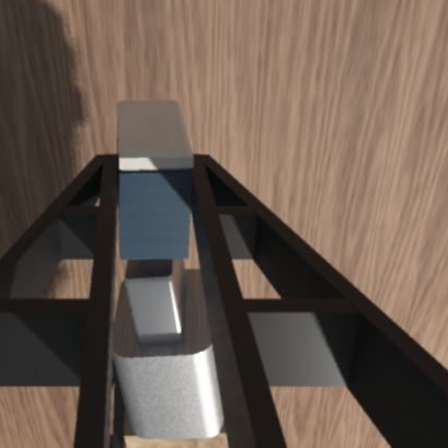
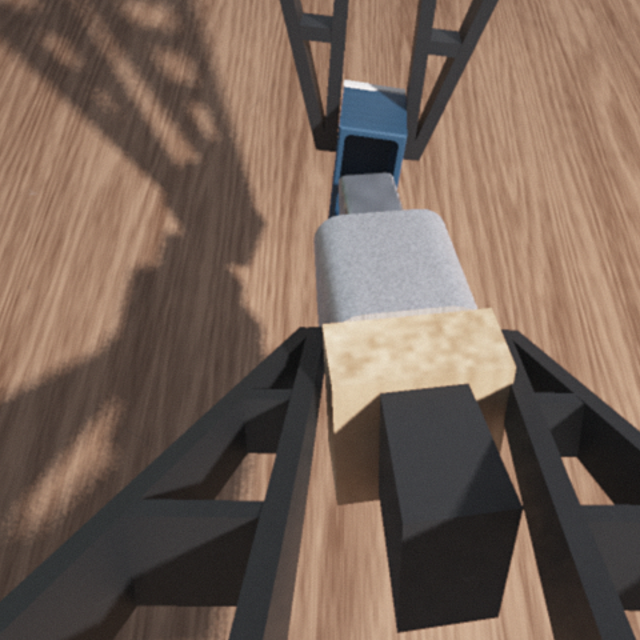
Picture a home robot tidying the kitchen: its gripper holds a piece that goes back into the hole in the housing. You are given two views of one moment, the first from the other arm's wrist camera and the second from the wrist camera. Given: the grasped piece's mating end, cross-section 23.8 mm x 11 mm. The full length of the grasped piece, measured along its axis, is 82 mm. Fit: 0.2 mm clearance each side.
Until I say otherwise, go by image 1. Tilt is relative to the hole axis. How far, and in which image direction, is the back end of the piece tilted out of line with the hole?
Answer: 9.8° to the right
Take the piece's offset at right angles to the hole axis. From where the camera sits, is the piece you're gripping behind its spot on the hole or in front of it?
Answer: Behind
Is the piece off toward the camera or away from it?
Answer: away
